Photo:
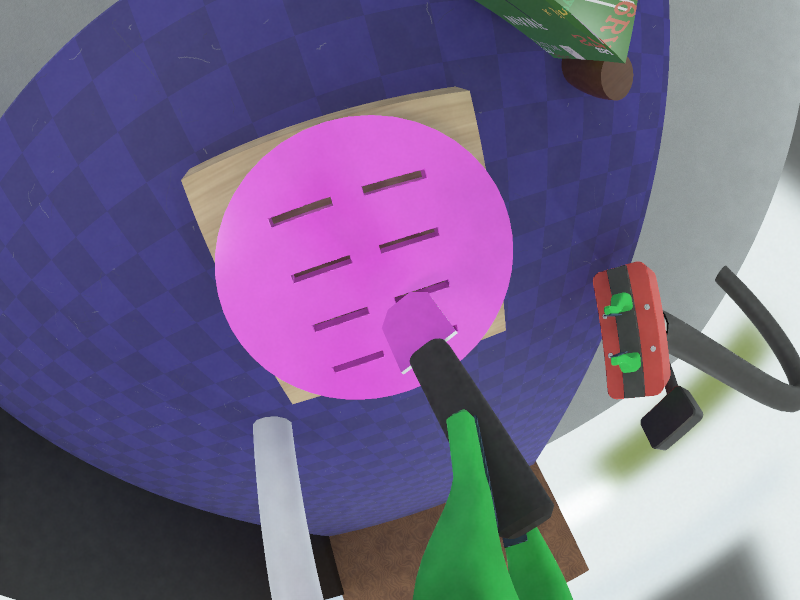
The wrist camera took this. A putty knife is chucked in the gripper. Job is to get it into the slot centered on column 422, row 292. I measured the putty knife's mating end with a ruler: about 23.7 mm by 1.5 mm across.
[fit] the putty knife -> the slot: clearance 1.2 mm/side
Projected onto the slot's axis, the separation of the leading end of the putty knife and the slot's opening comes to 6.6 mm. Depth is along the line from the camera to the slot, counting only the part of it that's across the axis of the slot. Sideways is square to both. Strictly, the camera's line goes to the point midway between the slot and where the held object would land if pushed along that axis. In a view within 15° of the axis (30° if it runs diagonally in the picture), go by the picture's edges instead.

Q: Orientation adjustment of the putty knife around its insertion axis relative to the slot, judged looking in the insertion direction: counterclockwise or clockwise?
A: clockwise
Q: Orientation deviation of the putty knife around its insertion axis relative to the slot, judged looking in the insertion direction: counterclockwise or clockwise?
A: counterclockwise
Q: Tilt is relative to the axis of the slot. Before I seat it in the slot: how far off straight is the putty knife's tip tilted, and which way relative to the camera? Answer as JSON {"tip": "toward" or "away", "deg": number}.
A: {"tip": "toward", "deg": 6.2}
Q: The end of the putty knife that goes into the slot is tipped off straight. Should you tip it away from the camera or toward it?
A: away
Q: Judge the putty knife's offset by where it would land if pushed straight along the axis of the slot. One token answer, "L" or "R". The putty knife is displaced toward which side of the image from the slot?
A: L
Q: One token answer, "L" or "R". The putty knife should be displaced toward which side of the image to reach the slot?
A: R
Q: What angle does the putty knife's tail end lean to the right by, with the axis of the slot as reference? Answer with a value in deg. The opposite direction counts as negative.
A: 1.1
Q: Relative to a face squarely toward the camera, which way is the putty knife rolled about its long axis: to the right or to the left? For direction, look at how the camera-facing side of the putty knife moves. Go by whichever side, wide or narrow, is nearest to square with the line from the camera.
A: left
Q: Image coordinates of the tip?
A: [399, 301]
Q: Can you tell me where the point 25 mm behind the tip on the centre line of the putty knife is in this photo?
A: [419, 335]
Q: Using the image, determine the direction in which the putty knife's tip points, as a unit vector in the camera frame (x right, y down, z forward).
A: [-0.29, -0.50, 0.82]
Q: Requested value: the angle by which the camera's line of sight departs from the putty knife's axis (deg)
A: 35.5 deg
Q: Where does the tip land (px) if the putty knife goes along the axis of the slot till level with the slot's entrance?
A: [396, 294]
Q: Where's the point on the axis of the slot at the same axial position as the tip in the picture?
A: [426, 298]
